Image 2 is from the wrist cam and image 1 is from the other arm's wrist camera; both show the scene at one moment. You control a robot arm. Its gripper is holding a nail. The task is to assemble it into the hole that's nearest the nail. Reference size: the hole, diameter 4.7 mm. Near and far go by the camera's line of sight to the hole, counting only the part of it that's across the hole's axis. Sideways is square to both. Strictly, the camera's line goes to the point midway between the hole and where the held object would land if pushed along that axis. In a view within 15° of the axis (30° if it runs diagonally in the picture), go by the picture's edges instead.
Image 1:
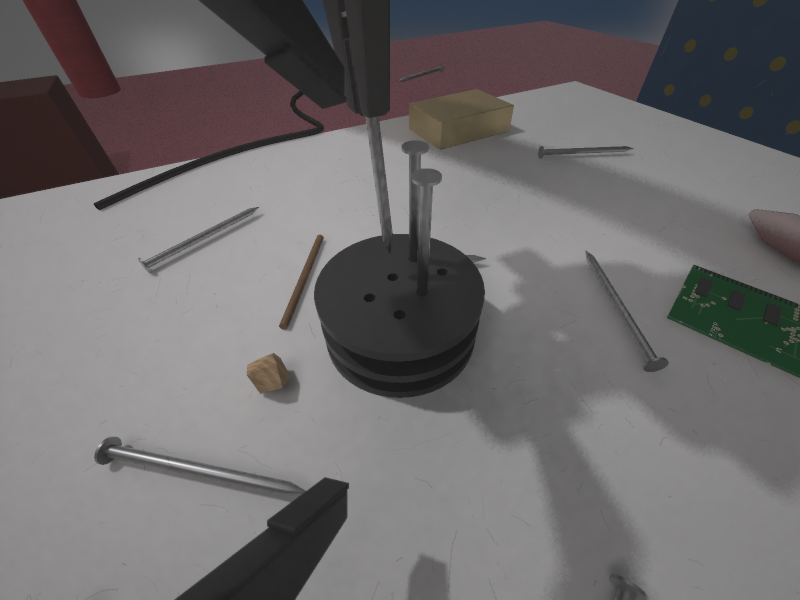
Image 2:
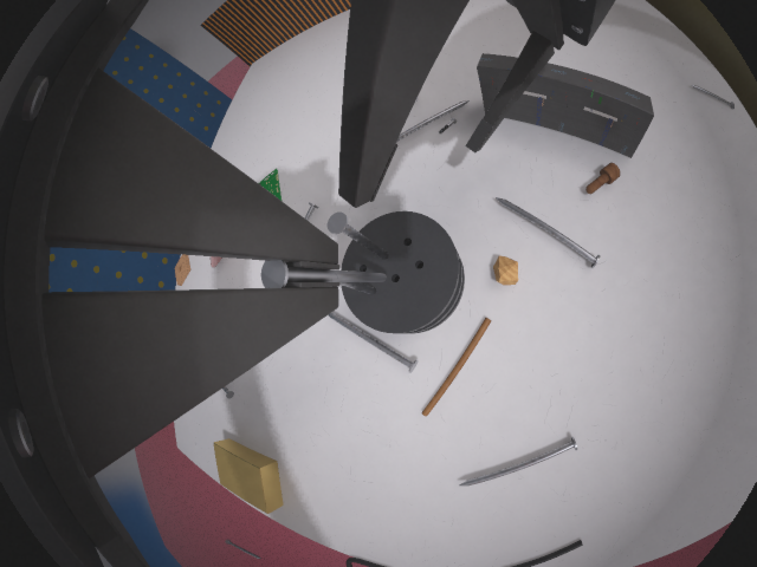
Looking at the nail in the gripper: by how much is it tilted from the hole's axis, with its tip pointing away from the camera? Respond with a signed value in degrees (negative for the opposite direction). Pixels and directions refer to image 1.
-10
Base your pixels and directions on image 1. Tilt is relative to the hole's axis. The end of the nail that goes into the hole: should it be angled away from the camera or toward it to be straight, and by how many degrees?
Away from the camera, 10°
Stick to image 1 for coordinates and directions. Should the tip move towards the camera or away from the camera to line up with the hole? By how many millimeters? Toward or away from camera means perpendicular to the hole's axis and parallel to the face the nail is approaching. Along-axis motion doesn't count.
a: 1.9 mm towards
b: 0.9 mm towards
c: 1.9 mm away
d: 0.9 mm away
a
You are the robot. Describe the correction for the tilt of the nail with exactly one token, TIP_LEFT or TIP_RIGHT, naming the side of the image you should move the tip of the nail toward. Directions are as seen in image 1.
TIP_LEFT
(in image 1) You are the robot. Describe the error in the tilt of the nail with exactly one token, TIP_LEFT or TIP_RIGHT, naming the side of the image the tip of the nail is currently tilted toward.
TIP_RIGHT
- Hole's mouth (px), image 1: [392, 277]
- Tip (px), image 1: [389, 253]
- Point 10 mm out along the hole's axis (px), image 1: [391, 258]
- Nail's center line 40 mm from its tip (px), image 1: [376, 147]
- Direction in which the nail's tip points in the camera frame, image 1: [0.10, 0.80, 0.60]
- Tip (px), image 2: [387, 277]
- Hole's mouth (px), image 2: [395, 278]
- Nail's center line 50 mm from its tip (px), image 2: [329, 275]
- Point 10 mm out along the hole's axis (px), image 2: [388, 274]
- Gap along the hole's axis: 11.3 mm
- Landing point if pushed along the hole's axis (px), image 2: [395, 282]
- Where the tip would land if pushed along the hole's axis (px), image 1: [390, 274]
